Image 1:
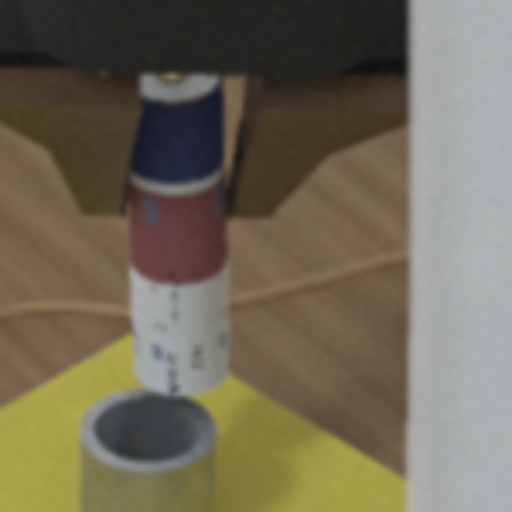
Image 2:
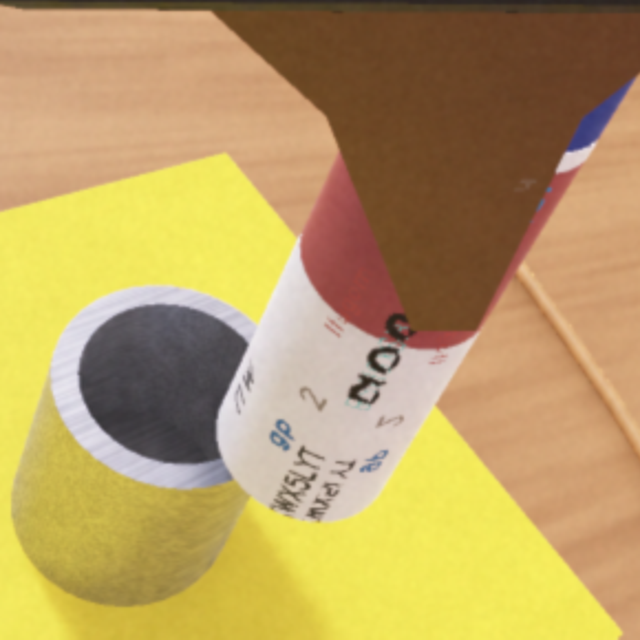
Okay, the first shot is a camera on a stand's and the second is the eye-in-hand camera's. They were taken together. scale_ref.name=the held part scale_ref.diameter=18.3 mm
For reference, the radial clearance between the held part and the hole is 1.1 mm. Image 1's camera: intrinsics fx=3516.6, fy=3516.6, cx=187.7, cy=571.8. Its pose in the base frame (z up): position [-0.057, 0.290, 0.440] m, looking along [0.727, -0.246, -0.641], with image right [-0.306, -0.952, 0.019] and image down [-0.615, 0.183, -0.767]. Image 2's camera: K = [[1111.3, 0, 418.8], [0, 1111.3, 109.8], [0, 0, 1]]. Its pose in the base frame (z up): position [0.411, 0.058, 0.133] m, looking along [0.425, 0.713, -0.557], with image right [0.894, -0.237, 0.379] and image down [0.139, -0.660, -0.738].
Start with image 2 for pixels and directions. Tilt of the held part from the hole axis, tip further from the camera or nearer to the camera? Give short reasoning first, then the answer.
Tip at x=303, y=443
20 mm back along its center line: x=374, y=311
If it were straight, that would be at x=373, y=318
The difference has a component of 6.7 px further from the camera
At about 7.76 px/mm, that's 6.7 / 7.76 = 0.9 mm
Its back end leans asin(0.9 / 20) = 3° that way, so its tip points nearer to the camera
=> Nearer

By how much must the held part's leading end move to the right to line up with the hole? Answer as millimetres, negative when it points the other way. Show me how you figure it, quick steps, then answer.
Tip at x=303, y=443, hole at x=176, y=379
Gap along the axis ≈ 4.1 mm
Pushed straight in, it lands at x=290, y=466
Its miss has a component of 140.9 px to the right
Scale that way ≈ 9.55 px/mm
Offset = 140.9 / 9.55 = 14.8 mm
=> -14.8

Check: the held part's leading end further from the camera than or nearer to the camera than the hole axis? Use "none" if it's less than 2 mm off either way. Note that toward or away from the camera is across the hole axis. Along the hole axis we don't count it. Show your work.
Image 2: tip at x=303, y=443, hole at x=176, y=379
Image 1: tip at x=182, y=368, hole at x=147, y=429
Let g be the gap along the axis, d the offset away from image 2's camera, and s the offset to the right in image 2
s ≈ 14.7 mm
In image 2 it looks -1.3 mm out along the axis: 0.63 g + 0.78 d - 0.07 s = -1.3
In image 1 it looks 6.4 mm across the axis (right is positive): -0.98 d + 0.19 s = 6.4
Solving: g = 4.1 mm, d = -3.7 mm
=> Nearer

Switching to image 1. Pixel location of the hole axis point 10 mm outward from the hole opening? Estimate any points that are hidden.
x=148, y=386

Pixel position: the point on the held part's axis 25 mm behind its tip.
x=178, y=260

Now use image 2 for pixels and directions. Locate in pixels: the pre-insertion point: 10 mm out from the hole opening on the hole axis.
x=201, y=319

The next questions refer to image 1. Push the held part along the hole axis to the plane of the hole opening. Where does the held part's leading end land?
x=182, y=385

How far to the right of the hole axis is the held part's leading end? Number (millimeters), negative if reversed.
6.3
